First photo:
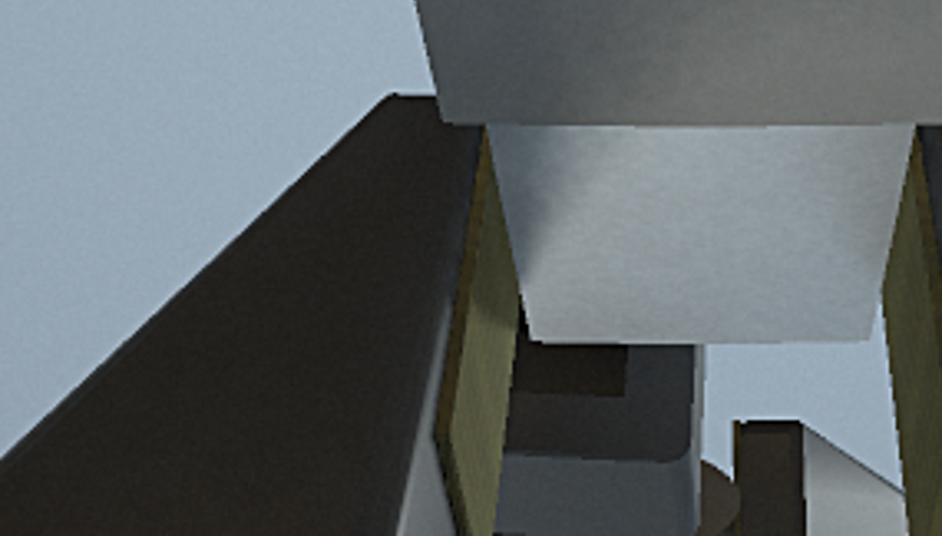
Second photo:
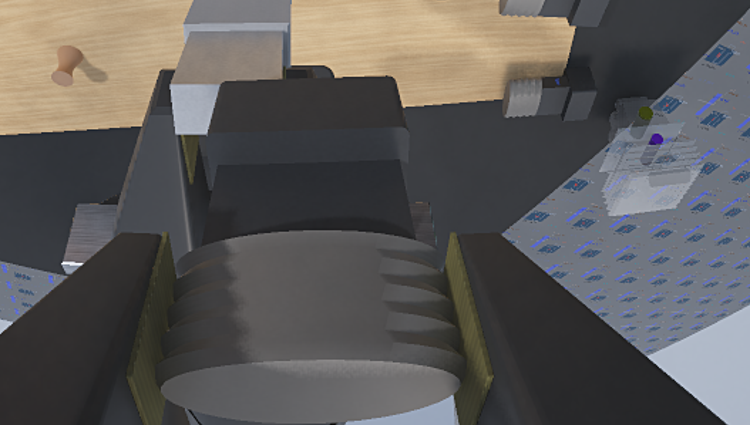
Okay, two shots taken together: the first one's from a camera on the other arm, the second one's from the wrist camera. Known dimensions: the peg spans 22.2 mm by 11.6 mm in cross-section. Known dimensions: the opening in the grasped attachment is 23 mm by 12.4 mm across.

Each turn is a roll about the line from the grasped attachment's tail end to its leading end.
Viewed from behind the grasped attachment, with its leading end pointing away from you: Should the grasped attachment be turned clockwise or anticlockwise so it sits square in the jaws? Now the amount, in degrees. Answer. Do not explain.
Clockwise, 2°
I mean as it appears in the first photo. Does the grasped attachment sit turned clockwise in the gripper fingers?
Yes
